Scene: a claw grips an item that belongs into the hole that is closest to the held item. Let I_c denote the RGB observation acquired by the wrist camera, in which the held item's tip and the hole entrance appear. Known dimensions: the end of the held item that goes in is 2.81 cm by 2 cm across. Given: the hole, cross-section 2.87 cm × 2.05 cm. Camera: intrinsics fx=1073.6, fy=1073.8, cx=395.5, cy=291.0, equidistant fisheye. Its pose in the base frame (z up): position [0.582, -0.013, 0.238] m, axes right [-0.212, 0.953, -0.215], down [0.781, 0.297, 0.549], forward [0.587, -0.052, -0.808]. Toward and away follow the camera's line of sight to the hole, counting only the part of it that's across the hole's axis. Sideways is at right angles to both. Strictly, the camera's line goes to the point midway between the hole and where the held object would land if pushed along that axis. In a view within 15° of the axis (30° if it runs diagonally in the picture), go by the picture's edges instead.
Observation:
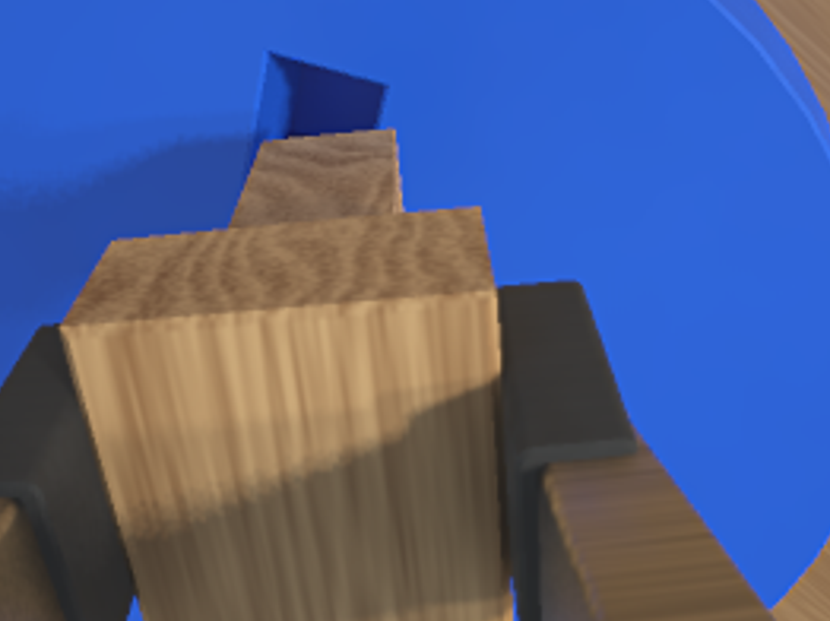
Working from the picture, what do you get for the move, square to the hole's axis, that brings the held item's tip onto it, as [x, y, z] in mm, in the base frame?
[0.9, -11.0, 0.0]

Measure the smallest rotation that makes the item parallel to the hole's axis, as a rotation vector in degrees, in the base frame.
[10, 11, 0]

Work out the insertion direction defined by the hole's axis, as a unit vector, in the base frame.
[0.00, 0.00, -1.00]

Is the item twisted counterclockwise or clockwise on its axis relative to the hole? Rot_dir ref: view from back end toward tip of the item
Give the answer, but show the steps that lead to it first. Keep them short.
Across its tip, its midline runs from (282, 224) to (396, 213)
Matched to the hole, that would run from (283, 206) to (395, 231)
So it's rolled about 19° counterclockwise
Final answer: Counterclockwise

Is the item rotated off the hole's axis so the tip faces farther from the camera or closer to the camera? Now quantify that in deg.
14° farther

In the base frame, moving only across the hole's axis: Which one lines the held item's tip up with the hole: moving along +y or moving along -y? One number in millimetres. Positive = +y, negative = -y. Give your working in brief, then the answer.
Move right ≈ -10.3 mm, along [0.27, 0.96, 0.00]
Move farther from the camera ≈ 3.8 mm, along [0.96, -0.27, 0.00]
y: -10.3 × 0.96 + 3.8 × -0.27 = -10.9 mm
Final answer: -10.9

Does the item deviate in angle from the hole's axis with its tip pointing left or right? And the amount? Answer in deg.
6° left

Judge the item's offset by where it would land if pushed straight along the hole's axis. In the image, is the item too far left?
No

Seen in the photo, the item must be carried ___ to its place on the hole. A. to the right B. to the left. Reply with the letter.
B
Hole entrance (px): (310, 144)
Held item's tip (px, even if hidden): (339, 219)
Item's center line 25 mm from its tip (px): (329, 287)
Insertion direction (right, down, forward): [0.21, -0.55, 0.81]
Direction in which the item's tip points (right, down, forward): [0.00, -0.43, 0.90]
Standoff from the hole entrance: 21.2 mm
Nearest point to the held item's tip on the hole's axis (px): (272, 203)
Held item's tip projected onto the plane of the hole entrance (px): (371, 158)
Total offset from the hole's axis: 11.0 mm
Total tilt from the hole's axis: 15°
